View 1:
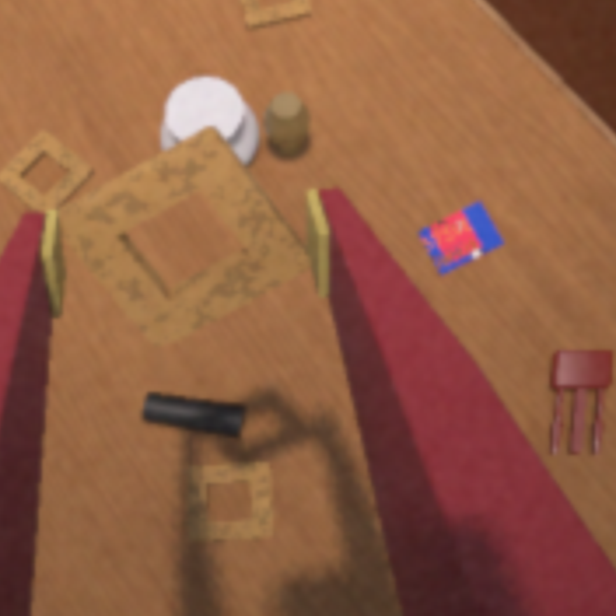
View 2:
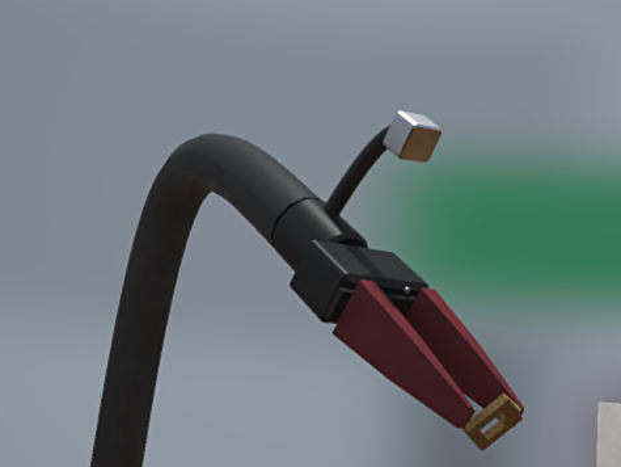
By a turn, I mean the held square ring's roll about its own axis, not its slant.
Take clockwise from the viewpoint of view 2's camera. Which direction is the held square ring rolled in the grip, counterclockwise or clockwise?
clockwise
